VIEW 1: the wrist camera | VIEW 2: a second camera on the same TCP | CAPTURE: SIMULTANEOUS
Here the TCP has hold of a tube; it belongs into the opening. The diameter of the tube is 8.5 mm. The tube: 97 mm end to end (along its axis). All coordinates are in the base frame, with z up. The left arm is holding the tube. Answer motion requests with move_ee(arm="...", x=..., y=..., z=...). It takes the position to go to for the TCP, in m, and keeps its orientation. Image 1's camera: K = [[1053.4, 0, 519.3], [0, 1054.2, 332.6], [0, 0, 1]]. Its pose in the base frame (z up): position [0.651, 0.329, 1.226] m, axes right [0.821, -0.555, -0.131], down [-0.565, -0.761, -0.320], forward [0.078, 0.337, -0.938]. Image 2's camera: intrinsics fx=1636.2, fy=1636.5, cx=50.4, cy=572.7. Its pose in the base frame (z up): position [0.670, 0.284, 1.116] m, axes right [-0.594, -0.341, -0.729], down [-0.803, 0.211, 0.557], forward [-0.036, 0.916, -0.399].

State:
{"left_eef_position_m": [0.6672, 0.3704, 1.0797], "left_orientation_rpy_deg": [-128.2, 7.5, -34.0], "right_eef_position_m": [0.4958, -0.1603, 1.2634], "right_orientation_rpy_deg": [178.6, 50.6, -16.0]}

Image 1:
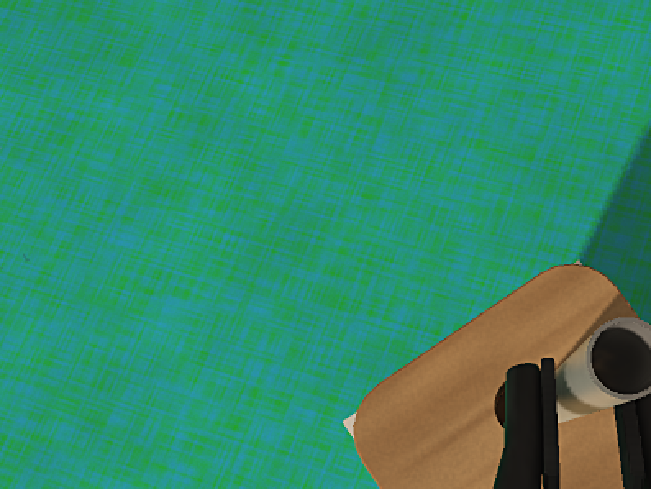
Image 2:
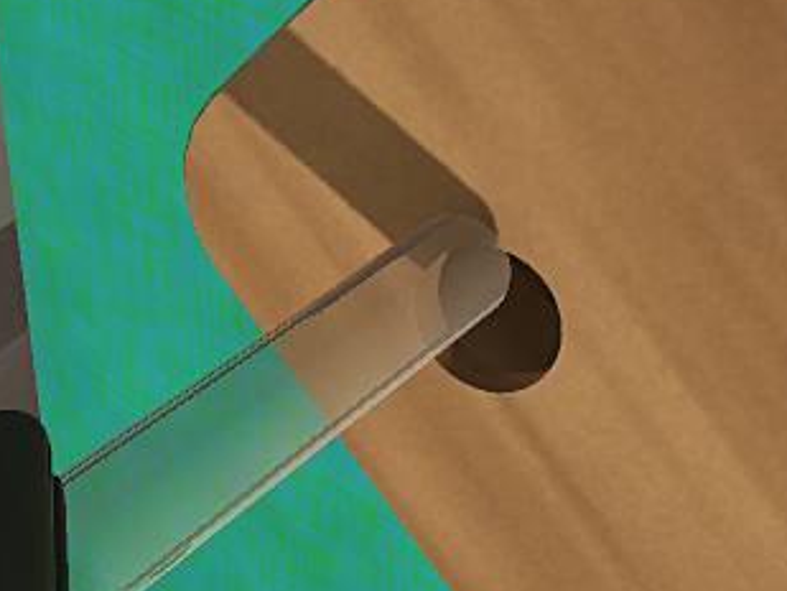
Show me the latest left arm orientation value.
[-128.2, 7.5, -34.0]
